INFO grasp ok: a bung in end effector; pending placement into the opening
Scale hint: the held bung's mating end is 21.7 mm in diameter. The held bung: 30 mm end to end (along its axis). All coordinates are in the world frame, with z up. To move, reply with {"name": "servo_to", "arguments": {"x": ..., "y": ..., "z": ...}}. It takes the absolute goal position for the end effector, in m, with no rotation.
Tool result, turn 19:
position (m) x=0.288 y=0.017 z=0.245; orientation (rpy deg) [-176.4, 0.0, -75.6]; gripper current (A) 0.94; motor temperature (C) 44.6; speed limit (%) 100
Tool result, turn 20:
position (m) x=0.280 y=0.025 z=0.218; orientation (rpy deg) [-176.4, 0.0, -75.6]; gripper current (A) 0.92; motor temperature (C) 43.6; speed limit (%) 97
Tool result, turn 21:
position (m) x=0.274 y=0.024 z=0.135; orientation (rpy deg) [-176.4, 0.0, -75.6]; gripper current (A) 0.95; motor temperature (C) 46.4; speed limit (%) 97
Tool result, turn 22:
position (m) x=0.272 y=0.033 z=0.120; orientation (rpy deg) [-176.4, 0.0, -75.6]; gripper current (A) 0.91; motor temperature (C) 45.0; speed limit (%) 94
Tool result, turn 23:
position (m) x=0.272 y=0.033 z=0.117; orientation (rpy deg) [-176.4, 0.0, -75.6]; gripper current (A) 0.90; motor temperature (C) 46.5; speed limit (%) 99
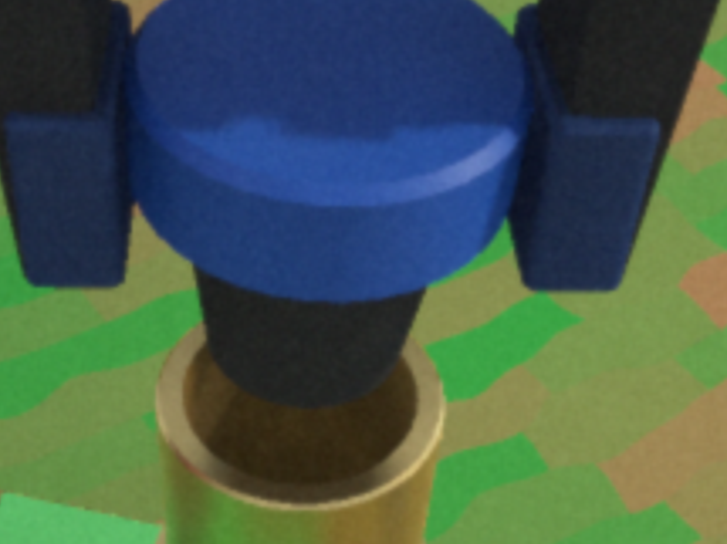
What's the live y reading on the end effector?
0.033
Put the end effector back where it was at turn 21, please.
{"name": "servo_to", "arguments": {"x": 0.274, "y": 0.024, "z": 0.135}}
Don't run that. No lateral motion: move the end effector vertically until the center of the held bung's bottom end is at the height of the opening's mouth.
{"name": "servo_to", "arguments": {"x": 0.272, "y": 0.033, "z": 0.109}}
